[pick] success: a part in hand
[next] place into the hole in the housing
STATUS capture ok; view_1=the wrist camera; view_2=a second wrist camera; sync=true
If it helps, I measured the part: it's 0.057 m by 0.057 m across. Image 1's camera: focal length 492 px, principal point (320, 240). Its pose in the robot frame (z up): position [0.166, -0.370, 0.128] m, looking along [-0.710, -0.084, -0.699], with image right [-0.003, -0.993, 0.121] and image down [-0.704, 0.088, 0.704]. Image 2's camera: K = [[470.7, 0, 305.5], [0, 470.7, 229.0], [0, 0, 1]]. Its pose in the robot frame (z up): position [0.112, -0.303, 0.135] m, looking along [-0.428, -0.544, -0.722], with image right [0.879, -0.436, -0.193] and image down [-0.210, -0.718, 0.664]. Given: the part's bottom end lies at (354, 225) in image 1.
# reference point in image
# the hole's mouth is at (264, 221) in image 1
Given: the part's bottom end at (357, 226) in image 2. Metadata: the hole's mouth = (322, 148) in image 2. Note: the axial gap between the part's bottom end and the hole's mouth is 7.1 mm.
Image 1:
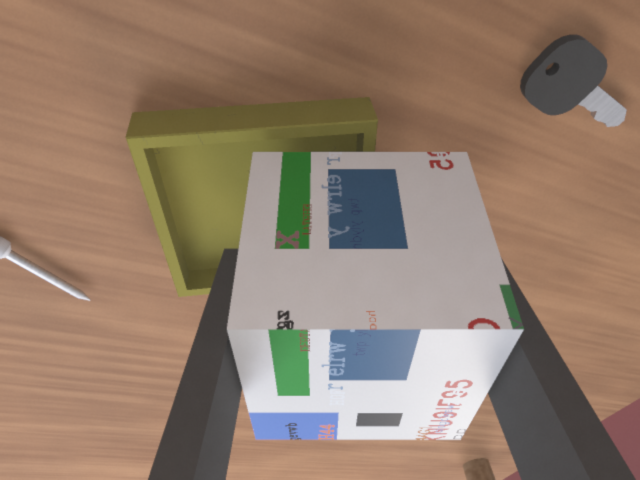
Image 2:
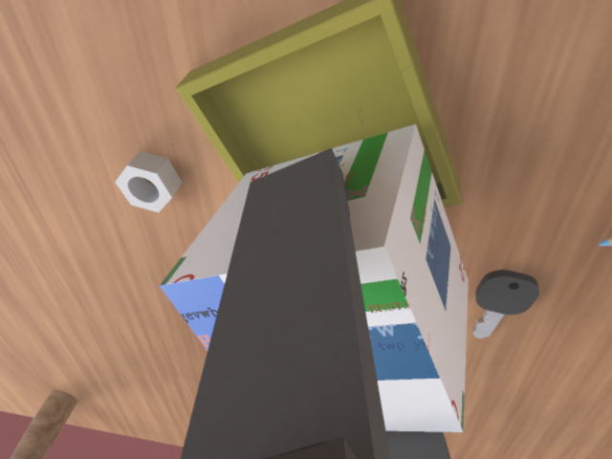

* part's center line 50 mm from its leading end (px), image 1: (364, 375)
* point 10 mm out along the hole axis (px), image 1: (266, 243)
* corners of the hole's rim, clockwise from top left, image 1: (143, 148), (364, 132), (354, 274), (187, 290)
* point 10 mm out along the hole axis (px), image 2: (316, 166)
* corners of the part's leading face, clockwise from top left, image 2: (246, 173), (415, 124), (468, 280), (315, 299)
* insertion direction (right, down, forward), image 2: [0.19, -0.66, 0.72]
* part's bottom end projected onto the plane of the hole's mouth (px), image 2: (359, 212)
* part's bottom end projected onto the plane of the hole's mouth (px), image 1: (350, 210)
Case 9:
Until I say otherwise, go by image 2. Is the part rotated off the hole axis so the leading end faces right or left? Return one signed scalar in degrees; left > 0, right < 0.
-6
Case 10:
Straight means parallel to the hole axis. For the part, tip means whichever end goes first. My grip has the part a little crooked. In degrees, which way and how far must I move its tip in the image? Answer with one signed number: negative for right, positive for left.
6°
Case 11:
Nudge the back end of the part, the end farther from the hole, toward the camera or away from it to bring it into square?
Away from it
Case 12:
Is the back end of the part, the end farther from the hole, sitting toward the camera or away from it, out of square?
Toward the camera
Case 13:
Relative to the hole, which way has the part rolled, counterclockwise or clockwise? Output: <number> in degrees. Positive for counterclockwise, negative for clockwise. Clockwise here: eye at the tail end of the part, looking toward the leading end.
0
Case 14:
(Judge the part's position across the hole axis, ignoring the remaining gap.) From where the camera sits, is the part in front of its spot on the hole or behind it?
behind
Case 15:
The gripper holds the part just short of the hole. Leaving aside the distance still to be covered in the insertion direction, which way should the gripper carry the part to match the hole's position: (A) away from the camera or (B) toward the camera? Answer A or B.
B
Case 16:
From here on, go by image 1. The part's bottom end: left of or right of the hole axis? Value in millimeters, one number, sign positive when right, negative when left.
27
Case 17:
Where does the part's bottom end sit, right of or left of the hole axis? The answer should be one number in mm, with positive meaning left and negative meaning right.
-27
